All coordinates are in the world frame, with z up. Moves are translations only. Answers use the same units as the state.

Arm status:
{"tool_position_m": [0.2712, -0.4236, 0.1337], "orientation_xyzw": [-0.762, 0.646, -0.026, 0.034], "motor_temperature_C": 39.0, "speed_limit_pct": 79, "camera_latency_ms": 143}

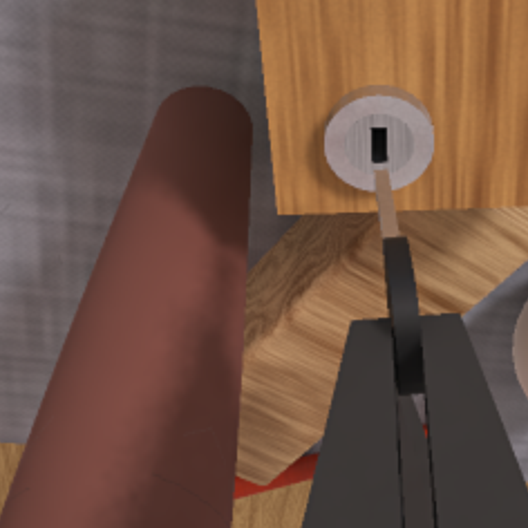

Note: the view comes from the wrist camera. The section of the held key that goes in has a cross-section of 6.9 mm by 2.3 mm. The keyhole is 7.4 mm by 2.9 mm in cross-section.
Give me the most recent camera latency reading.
143 ms
